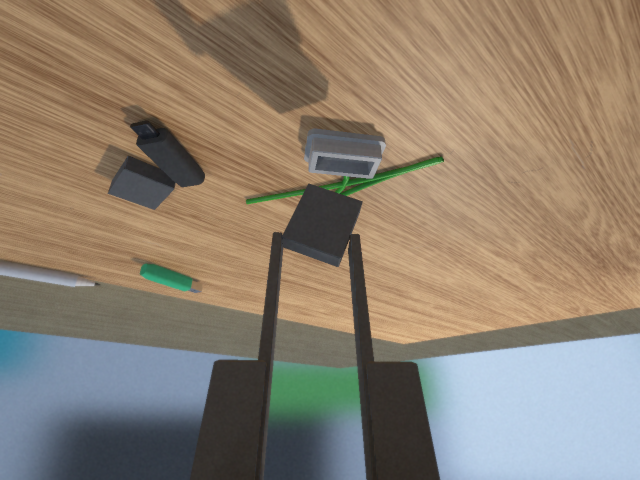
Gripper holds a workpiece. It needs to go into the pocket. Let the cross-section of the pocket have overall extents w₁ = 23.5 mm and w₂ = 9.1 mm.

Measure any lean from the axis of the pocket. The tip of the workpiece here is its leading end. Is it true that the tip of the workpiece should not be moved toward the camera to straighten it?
No
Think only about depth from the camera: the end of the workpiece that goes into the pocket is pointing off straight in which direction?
Away from the camera
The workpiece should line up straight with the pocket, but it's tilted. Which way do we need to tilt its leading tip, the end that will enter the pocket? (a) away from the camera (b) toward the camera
b
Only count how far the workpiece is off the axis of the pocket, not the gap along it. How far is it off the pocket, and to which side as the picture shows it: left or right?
4.2 mm to the left
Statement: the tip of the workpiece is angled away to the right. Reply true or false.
true
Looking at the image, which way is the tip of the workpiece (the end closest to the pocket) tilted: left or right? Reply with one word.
right
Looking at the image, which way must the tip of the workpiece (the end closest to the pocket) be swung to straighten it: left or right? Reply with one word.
left
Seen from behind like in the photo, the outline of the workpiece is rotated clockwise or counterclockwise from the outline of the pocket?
counterclockwise
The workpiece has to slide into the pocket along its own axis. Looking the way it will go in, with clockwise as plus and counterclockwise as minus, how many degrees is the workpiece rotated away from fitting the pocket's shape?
-7°
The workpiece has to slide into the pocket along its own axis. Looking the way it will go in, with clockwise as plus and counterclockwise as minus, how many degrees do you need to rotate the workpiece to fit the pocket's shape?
+7°
